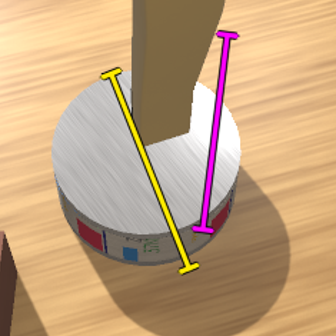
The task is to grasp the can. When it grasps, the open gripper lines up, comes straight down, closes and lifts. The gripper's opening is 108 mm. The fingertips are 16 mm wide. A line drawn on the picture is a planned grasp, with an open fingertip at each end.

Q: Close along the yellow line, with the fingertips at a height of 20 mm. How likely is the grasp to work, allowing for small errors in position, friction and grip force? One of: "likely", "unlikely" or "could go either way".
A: likely
